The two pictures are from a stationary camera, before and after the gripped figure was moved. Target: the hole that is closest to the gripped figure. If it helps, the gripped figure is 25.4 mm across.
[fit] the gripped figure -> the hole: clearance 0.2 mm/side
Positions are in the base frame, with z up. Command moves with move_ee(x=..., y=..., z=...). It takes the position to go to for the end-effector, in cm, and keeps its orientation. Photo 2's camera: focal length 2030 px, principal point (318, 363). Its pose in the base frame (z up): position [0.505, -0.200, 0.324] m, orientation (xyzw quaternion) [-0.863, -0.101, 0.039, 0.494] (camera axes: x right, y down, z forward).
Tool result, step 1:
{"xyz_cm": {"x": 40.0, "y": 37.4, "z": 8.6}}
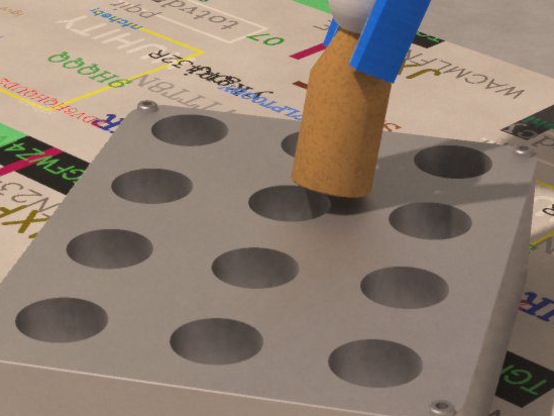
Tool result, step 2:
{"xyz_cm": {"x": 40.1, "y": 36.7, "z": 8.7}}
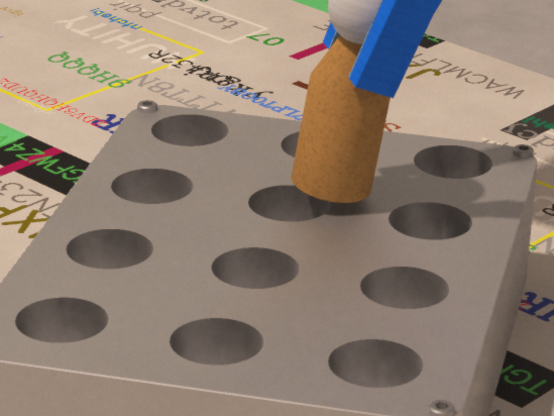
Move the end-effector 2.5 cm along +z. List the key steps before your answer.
Now at {"x": 40.1, "y": 36.7, "z": 8.7}
Move by {"x": 0.0, "y": 0.0, "z": 2.5}
x: 40.1 + 0.0 = 40.1
y: 36.7 + 0.0 = 36.7
z: 8.7 + 2.5 = 11.2
Answer: move_ee(x=40.1, y=36.7, z=11.2)

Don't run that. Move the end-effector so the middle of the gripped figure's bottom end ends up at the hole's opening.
move_ee(x=38.9, y=36.0, z=8.3)
